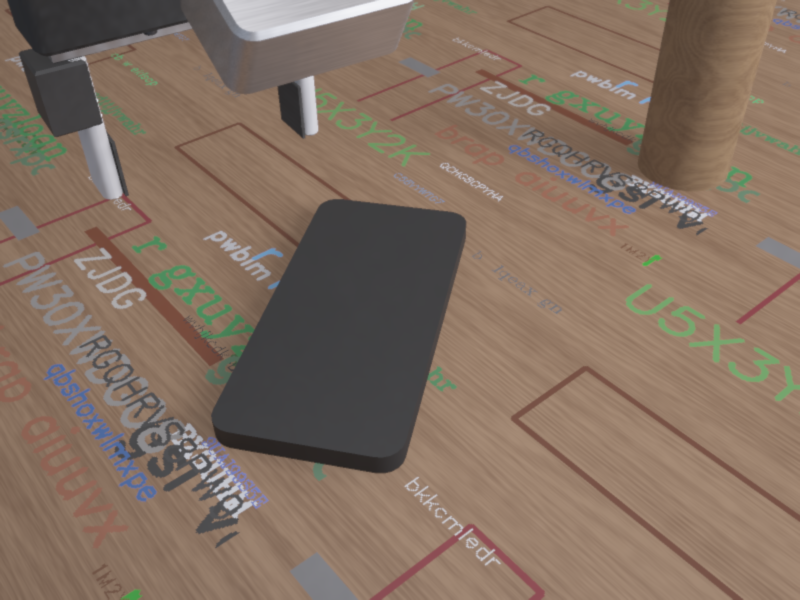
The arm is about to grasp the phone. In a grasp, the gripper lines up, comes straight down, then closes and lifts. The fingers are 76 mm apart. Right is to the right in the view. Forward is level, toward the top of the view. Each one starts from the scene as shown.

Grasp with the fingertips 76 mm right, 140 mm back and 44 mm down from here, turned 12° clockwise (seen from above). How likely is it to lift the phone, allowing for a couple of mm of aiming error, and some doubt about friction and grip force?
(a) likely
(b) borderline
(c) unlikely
c

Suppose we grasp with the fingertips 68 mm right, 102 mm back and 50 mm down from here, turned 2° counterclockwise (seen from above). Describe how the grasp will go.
It slips out as the fingers close.

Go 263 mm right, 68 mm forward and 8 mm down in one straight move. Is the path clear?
No.

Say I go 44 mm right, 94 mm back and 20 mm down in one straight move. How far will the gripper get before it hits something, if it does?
All the way
